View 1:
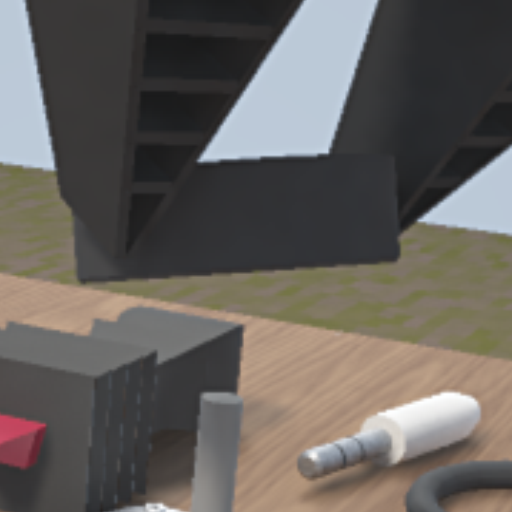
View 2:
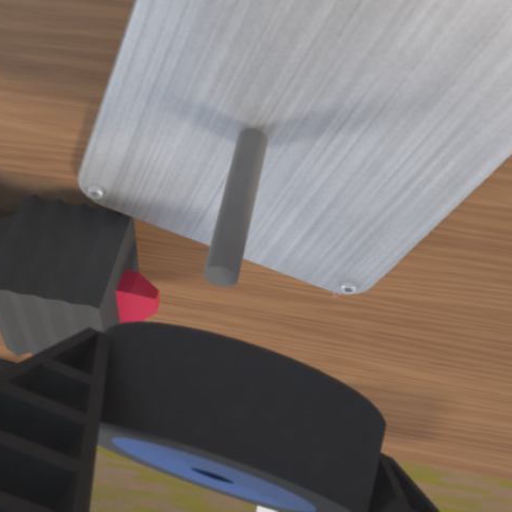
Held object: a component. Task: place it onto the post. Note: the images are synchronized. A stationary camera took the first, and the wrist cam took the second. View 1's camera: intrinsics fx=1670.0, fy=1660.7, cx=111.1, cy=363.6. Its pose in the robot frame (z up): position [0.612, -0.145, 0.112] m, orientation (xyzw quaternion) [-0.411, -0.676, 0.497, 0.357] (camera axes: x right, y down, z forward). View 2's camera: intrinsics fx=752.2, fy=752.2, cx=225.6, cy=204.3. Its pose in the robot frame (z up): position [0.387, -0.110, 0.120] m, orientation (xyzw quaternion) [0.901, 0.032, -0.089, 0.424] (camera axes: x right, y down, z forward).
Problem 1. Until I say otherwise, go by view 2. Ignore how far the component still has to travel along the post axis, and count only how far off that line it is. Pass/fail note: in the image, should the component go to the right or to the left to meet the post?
To the left
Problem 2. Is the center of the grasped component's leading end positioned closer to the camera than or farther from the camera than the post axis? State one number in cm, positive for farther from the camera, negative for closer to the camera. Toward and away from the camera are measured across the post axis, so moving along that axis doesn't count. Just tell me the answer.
-0.42
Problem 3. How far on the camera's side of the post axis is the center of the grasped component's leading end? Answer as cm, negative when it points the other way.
0.42
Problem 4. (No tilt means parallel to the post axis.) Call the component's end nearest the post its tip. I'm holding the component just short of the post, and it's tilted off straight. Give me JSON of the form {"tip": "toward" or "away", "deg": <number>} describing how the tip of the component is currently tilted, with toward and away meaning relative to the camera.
{"tip": "toward", "deg": 13}
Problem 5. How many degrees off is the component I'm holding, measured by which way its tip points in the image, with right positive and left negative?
6°
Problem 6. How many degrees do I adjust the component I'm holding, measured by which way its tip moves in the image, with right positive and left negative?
-6°
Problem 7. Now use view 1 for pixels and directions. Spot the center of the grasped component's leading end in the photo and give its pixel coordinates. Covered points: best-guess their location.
[237, 273]
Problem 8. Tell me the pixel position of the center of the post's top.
[222, 397]
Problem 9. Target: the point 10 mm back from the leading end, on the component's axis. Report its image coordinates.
[233, 207]
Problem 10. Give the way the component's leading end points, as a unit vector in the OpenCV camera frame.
[0.07, 1.00, 0.05]
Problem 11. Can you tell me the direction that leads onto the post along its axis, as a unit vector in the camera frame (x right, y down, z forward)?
[-0.07, 0.96, 0.25]
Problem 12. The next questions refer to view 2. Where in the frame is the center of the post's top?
[220, 276]
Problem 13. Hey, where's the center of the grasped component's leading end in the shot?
[241, 381]
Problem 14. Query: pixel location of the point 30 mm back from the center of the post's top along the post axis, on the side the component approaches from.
[185, 425]
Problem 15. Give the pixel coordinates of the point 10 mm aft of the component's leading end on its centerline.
[223, 440]
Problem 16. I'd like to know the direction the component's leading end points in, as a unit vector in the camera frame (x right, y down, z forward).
[0.30, -0.85, 0.43]
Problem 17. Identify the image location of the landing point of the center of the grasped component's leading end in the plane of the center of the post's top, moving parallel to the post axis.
[262, 273]
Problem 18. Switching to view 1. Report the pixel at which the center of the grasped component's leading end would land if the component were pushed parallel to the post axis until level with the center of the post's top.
[224, 412]
